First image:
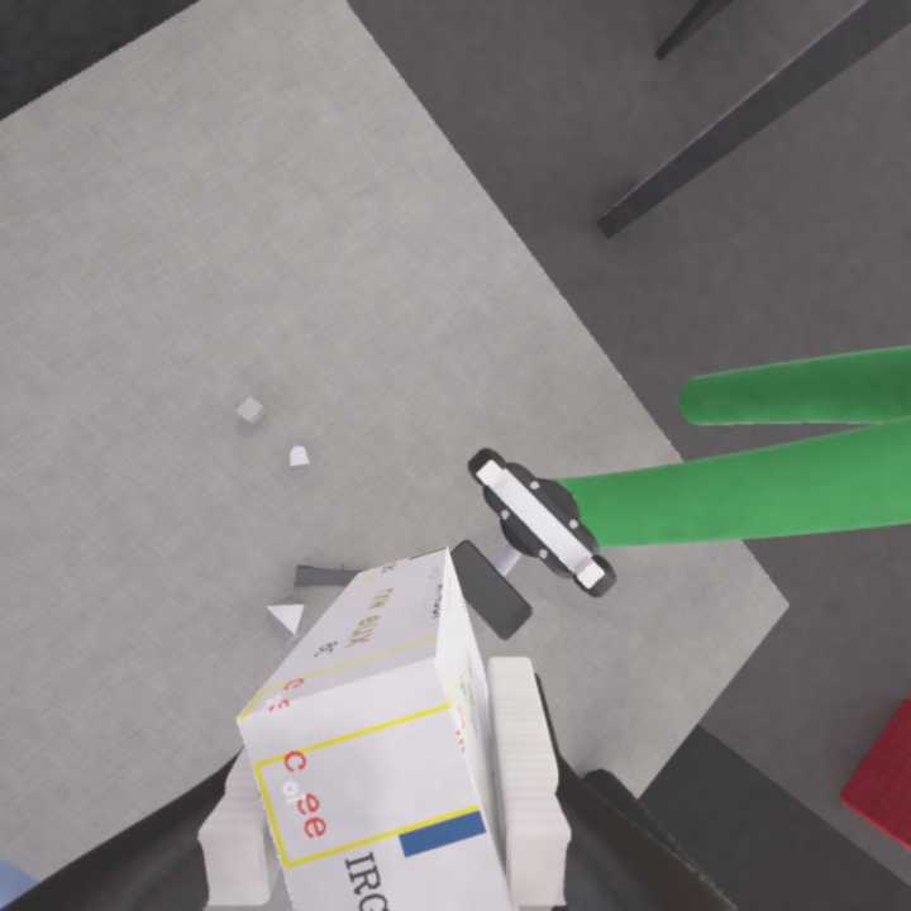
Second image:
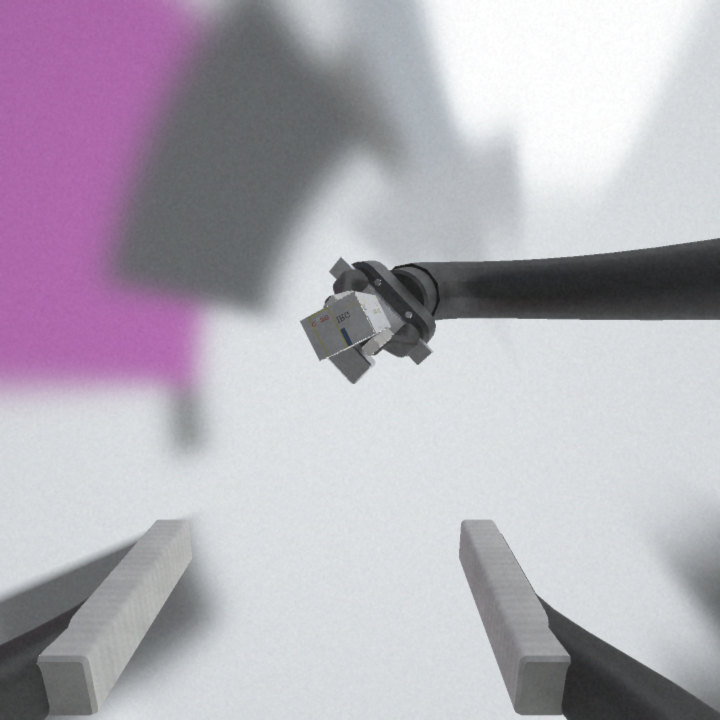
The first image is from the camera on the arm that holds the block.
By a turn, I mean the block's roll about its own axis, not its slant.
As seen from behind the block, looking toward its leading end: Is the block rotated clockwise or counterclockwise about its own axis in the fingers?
counterclockwise
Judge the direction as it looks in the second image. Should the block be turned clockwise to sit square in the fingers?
no
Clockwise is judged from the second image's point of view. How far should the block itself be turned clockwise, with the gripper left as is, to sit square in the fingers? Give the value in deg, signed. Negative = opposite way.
-17
